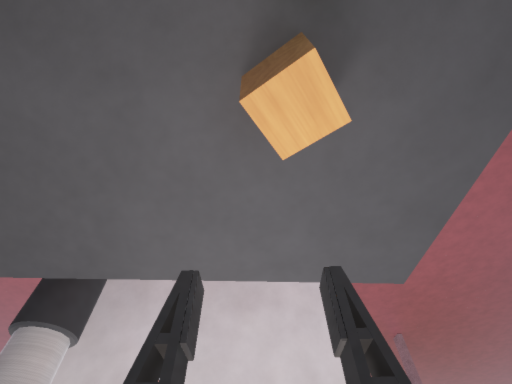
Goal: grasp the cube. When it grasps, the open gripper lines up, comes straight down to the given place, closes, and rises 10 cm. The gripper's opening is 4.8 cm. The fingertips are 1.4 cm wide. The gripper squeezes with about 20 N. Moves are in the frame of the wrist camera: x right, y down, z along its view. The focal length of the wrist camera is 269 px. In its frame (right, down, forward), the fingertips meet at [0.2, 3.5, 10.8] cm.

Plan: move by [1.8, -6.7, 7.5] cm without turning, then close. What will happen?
It slips out as the fingers close.

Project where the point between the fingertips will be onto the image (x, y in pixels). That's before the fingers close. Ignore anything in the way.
[286, 144]
